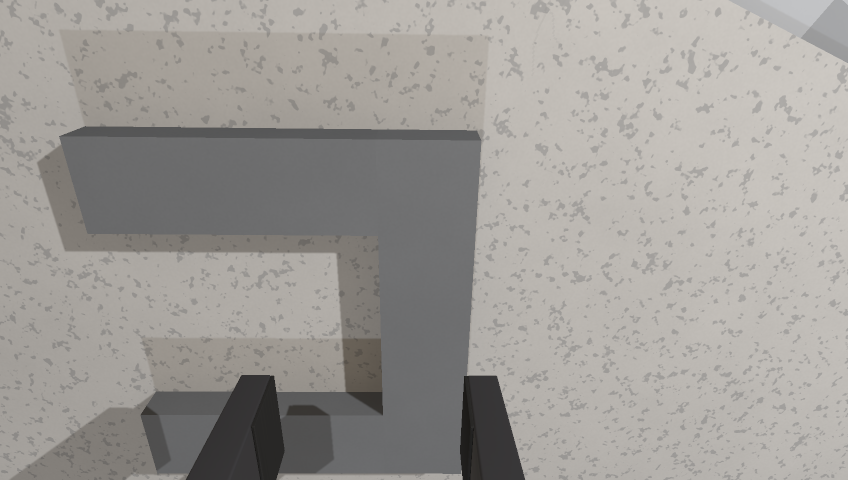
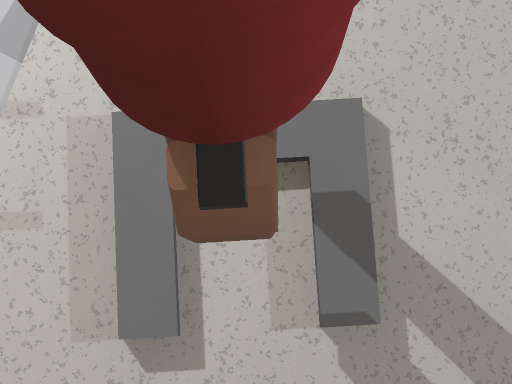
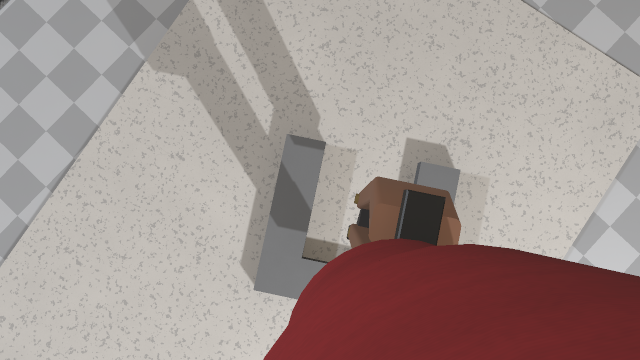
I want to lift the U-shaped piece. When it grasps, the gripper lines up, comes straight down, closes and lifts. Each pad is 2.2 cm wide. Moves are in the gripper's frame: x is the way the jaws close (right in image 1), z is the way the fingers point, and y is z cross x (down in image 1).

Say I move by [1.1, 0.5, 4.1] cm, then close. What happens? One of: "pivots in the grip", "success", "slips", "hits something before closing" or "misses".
success
